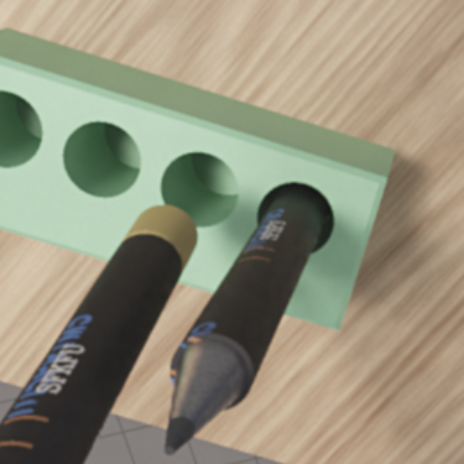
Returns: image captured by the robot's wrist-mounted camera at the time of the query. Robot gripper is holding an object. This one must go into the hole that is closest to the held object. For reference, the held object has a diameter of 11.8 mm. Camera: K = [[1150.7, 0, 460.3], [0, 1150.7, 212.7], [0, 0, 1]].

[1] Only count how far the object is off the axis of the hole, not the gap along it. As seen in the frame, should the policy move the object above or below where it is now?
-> Above
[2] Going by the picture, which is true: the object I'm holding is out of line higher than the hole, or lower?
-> lower
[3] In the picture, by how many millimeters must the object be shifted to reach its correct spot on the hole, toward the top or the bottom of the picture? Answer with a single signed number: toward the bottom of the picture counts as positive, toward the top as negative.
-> -0.7 mm
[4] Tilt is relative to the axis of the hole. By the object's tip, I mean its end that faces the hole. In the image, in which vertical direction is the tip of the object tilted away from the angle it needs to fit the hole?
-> Up
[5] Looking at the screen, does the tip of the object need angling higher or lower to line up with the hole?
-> Lower
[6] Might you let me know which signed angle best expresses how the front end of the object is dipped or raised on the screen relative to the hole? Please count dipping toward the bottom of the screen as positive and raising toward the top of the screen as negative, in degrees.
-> -8°
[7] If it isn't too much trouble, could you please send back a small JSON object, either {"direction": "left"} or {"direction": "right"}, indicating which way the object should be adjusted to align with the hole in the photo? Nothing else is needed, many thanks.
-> {"direction": "left"}
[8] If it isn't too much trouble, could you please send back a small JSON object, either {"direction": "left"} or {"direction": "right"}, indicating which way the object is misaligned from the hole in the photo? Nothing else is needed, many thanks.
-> {"direction": "right"}
